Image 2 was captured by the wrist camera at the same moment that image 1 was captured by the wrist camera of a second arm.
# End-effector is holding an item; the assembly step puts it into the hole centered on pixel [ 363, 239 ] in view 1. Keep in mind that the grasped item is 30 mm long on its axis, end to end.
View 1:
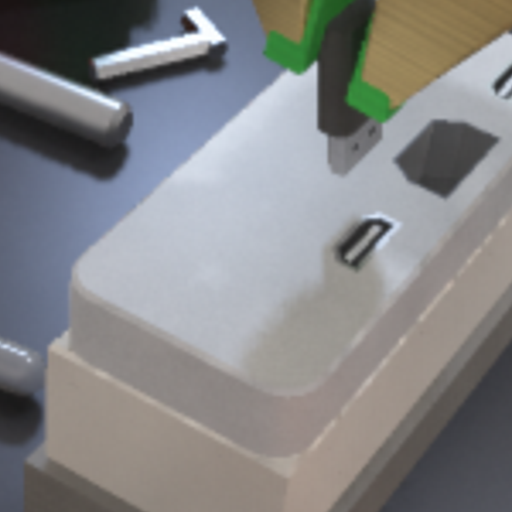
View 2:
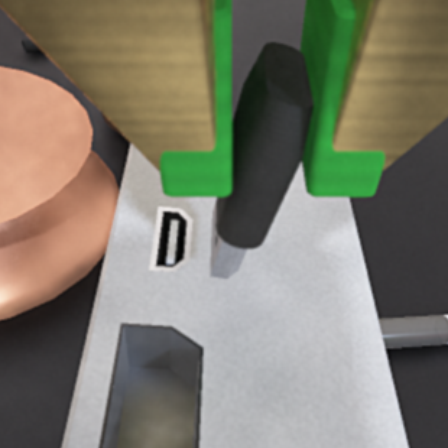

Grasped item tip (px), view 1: x=352, y=155
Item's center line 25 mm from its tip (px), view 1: x=354, y=36
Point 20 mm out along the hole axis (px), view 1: x=380, y=153
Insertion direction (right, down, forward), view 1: [-0.06, 0.64, 0.77]
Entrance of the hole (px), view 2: x=172, y=238
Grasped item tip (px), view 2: x=224, y=246
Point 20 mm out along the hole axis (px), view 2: x=174, y=148
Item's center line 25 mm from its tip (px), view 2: x=274, y=108
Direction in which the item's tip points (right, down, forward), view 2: [-0.25, 0.58, 0.77]
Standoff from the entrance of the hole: 9.0 mm
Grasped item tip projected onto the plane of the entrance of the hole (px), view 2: x=219, y=280
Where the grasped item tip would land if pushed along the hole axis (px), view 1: x=346, y=192
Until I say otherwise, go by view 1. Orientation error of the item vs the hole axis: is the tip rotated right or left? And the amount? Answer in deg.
Right, 7 degrees
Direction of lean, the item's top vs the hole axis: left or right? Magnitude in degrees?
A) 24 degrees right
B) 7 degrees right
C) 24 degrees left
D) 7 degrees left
D
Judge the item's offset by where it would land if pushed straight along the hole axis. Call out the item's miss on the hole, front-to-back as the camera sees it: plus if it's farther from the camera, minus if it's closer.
+12.1 mm
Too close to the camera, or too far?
Too far.
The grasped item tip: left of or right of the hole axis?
Left
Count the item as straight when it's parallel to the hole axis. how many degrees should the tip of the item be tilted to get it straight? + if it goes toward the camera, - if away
-3°
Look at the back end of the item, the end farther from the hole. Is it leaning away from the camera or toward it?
Away
